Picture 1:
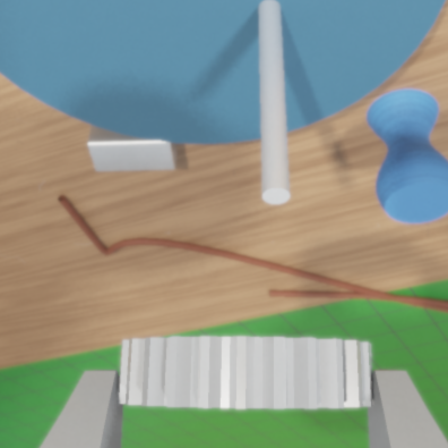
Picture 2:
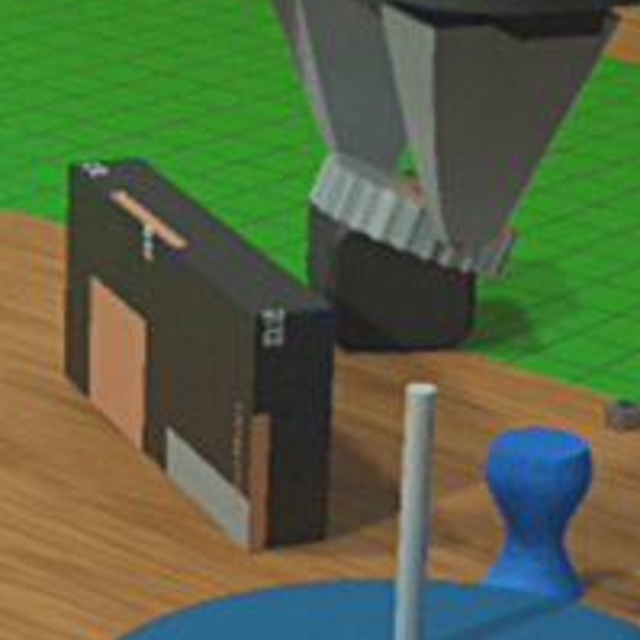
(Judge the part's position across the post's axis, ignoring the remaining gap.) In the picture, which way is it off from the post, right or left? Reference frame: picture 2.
left
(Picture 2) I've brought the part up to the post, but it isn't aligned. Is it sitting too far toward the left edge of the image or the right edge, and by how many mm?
The left edge, 4.4 mm
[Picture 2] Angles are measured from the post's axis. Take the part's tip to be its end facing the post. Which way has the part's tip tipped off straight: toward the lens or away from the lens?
Toward the lens, by 10°.
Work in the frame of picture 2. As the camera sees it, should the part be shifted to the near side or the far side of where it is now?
the far side
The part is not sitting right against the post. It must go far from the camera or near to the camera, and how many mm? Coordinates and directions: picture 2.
Far from the camera, by 8.7 mm.
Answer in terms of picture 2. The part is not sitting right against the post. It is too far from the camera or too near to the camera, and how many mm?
Too near to the camera, by 8.7 mm.
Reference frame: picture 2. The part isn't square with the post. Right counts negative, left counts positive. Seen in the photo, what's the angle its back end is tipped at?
-20°
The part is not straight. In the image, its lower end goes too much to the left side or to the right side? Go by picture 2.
left
